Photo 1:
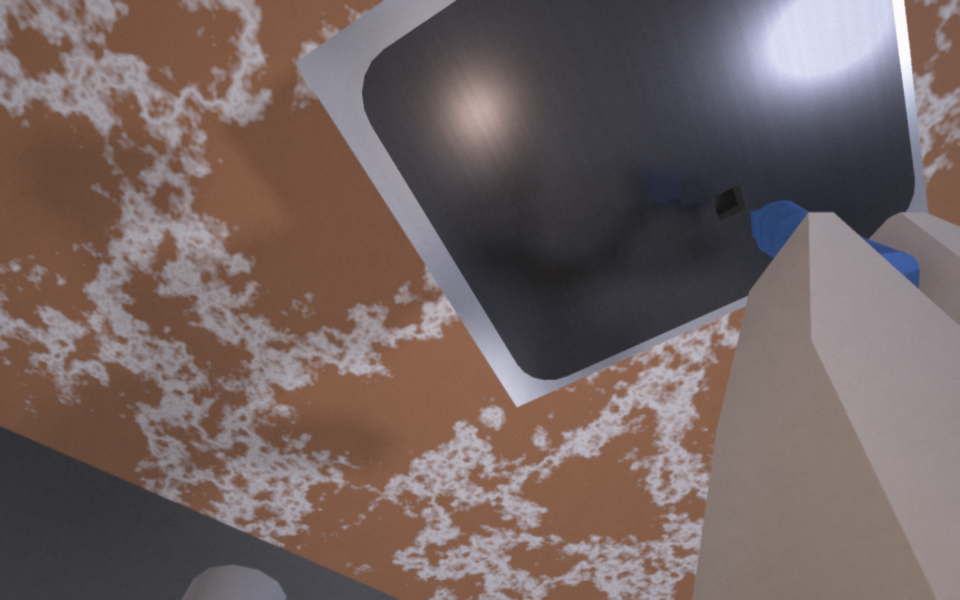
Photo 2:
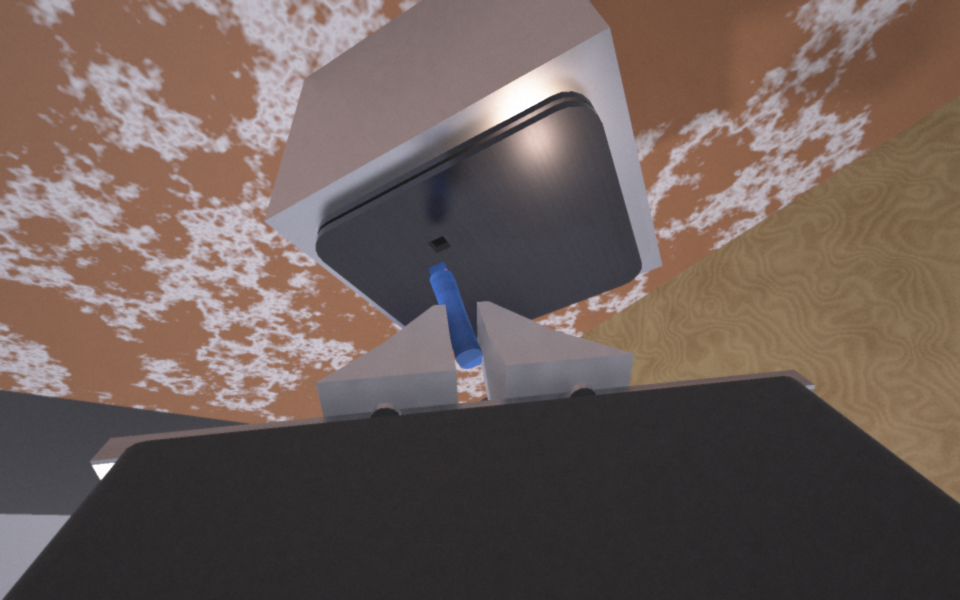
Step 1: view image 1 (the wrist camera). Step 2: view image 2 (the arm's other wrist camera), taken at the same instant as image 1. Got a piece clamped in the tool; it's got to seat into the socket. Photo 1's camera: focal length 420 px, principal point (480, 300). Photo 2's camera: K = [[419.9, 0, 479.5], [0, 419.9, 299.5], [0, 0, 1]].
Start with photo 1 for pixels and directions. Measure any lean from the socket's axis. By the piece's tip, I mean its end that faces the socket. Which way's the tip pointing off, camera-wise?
Away from the camera.
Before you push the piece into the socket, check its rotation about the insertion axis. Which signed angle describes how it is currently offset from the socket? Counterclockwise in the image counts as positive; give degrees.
-11°
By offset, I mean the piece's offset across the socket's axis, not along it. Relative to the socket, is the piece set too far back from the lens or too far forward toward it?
Too far back from the lens, 1 mm.
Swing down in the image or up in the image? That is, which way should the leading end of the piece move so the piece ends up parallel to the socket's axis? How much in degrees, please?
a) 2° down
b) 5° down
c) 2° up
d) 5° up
b
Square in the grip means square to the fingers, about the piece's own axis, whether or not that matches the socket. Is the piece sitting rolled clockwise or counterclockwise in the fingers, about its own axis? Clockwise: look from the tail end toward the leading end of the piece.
Counterclockwise
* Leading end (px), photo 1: (766, 220)
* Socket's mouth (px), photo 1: (729, 203)
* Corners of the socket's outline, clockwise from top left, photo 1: (711, 198), (739, 184), (746, 208), (719, 221)
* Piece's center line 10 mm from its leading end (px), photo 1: (789, 234)
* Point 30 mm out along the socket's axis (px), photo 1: (830, 240)
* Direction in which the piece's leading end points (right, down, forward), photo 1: [0.18, -0.42, 0.89]
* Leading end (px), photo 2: (439, 269)
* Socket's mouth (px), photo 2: (439, 244)
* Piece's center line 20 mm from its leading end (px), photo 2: (455, 317)
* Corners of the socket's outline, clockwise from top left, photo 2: (427, 243), (442, 235), (451, 246), (436, 253)
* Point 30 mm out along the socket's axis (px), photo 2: (445, 315)
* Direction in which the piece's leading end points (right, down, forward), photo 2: [-0.30, -0.75, 0.59]
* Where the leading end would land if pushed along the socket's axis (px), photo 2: (436, 242)
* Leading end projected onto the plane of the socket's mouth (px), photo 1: (732, 207)
